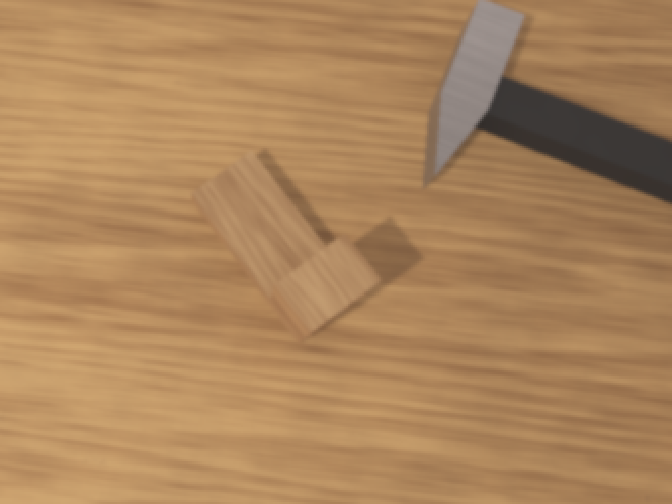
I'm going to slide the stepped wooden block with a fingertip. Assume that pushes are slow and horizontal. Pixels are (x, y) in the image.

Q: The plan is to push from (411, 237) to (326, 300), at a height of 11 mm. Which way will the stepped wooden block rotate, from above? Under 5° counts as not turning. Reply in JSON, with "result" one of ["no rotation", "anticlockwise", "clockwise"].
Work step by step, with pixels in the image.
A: In the image, it goes mostly left.
The center of mass is at (292, 263). Projected to the push's height, it's at (291, 267).
The push's line passes below the center of mass.
Pushing left, below the center of mass, turns it clockwise.
Answer: {"result": "clockwise"}
